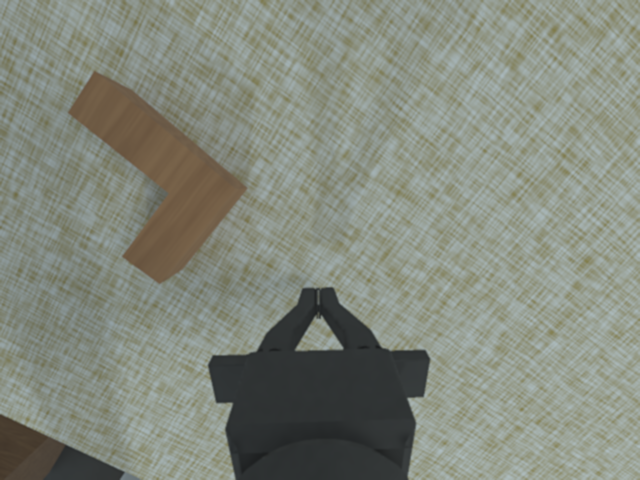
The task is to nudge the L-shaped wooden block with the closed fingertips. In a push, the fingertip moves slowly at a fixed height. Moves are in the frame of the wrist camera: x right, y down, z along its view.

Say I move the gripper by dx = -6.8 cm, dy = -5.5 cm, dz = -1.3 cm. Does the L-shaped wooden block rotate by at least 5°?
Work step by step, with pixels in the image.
The push goes from (318, 294) to (201, 206).
In the image, it goes mostly left.
The center of mass is at (171, 184). Projected to the push's height, it's at (166, 184).
The push's line passes through the center of mass.
Pushing left, through the center of mass, slides it with almost no turn.
Answer: No.

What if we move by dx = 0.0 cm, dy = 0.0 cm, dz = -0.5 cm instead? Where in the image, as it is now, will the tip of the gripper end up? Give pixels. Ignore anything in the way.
(318, 296)
